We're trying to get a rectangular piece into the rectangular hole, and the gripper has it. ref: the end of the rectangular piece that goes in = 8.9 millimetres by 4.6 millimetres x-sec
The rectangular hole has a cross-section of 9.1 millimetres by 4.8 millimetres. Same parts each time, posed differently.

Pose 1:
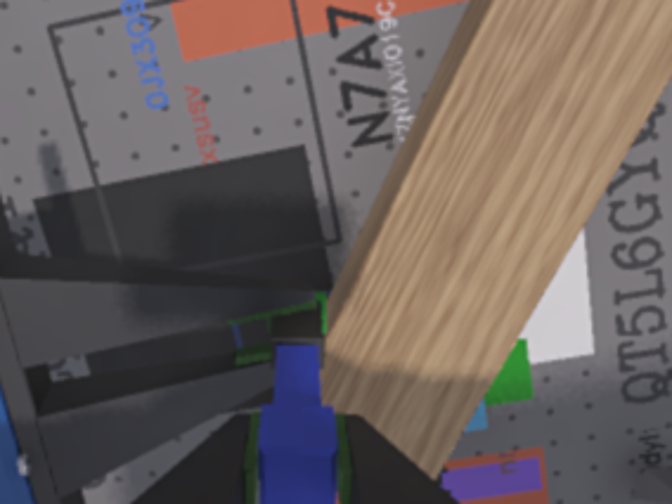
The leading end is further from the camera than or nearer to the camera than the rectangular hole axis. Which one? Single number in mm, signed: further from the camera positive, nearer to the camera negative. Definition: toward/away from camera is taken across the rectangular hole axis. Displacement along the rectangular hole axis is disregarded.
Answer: 0.0
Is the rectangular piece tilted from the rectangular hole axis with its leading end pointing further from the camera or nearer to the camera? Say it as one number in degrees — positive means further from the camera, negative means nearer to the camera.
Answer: -0.2
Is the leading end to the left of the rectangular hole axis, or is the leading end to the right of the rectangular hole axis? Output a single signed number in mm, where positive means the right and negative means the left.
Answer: 0.0

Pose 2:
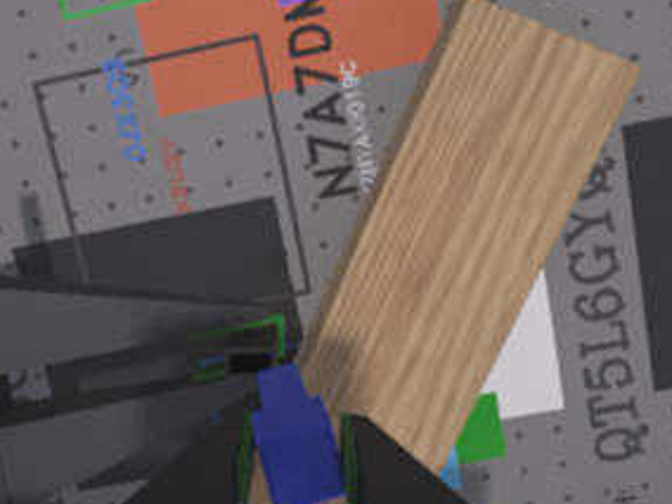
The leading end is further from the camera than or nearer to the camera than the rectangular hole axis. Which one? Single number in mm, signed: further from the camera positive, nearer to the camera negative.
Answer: 0.7
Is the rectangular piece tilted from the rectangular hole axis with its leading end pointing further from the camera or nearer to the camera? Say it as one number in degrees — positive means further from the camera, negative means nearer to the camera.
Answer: 0.9
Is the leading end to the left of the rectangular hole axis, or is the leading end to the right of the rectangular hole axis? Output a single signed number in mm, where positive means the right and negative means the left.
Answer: 6.9

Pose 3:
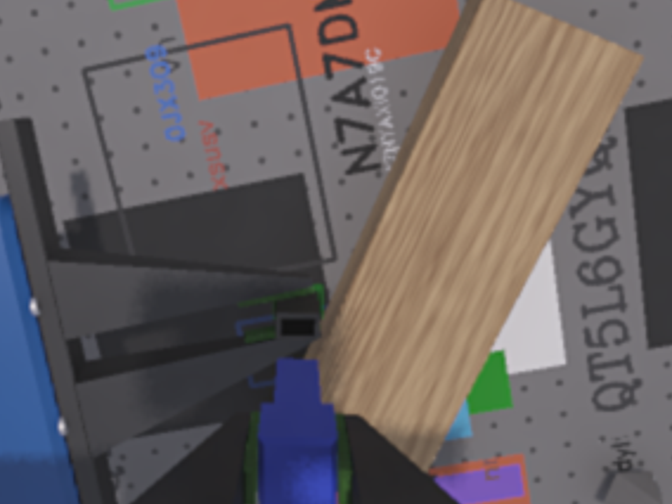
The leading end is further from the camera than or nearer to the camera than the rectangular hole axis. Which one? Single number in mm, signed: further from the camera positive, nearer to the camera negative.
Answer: 0.0
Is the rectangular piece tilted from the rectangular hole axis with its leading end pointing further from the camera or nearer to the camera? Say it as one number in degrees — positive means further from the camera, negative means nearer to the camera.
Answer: 0.0
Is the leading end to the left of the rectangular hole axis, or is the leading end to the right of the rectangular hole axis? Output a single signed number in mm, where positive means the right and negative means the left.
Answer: 0.0

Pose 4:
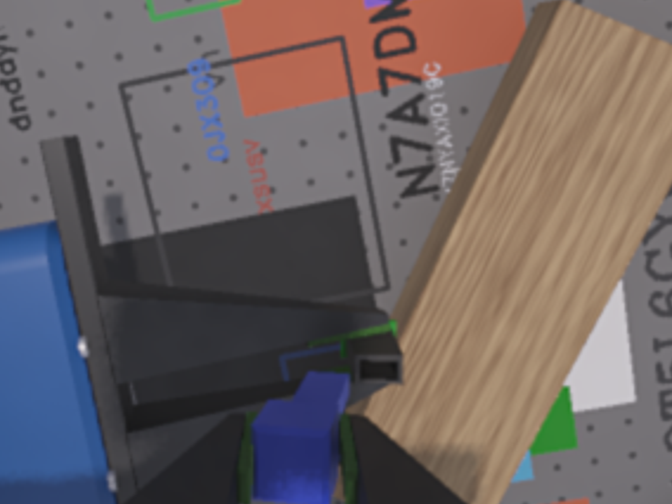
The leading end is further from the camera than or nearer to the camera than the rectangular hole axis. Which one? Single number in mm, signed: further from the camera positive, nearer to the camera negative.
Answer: -3.3
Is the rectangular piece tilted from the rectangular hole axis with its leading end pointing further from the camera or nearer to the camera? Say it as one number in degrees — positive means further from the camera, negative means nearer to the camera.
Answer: 5.7
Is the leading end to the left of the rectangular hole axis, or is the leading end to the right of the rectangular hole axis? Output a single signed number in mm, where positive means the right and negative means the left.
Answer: -11.7

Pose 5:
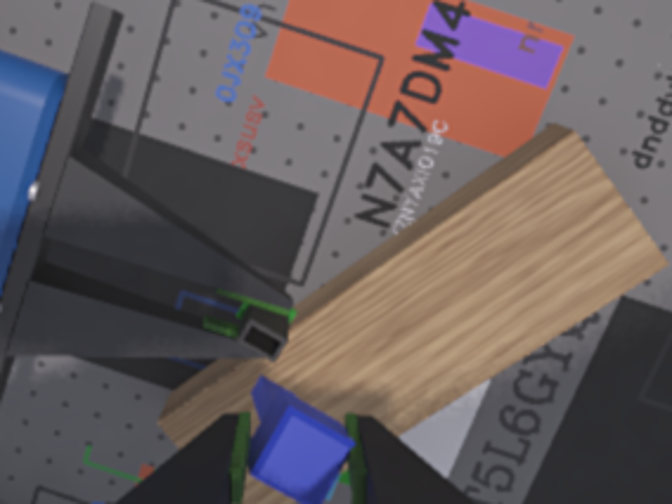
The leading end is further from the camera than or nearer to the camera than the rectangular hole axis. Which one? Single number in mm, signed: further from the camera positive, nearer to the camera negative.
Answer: 2.2
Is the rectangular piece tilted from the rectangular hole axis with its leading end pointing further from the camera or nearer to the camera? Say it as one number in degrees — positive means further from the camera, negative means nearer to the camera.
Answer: 10.4
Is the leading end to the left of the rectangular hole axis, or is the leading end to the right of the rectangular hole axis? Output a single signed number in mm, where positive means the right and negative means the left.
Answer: 4.0

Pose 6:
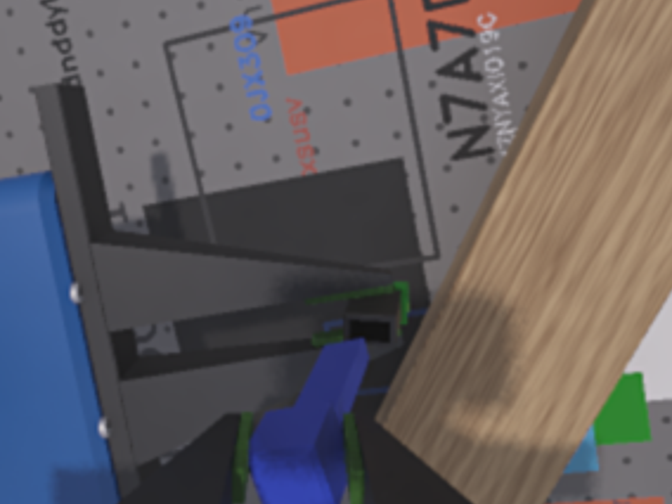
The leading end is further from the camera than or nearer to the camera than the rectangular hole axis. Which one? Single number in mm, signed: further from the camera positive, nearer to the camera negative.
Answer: 4.9
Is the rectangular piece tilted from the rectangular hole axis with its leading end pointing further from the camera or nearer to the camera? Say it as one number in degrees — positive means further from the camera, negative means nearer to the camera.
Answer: -9.0
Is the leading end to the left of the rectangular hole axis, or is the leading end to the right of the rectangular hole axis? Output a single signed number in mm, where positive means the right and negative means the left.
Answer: -3.3

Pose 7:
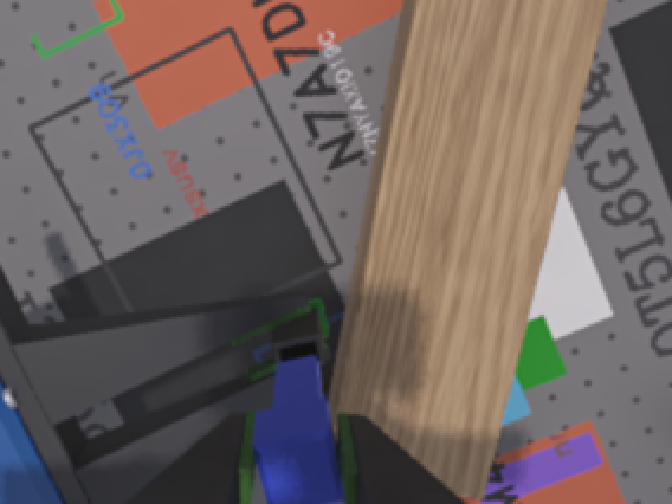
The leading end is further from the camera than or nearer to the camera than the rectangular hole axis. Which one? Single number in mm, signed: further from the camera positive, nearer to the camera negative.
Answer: 0.0
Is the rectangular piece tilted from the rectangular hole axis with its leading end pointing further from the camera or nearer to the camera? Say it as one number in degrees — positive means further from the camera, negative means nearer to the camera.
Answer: 0.0
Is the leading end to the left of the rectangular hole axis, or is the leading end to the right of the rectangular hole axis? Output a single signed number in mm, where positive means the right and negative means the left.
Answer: 0.0

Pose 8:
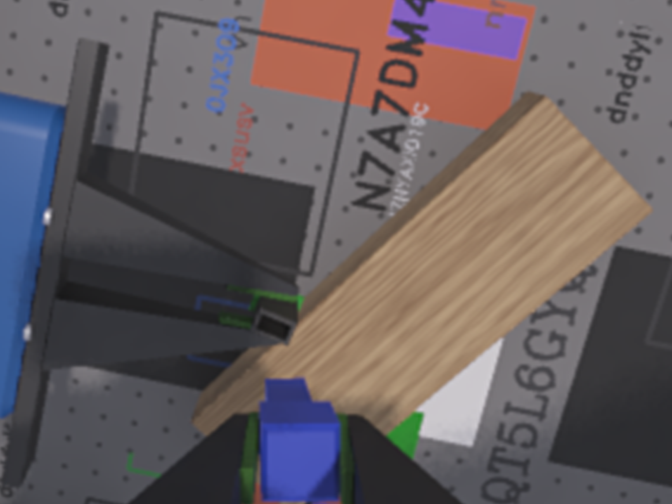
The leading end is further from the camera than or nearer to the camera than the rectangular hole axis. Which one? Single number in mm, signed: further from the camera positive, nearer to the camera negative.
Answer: 0.2
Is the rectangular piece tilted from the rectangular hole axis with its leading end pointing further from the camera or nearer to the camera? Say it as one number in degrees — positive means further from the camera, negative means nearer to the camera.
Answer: 7.9
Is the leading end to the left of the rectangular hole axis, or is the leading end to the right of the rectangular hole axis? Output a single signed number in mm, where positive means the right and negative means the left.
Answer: 3.9
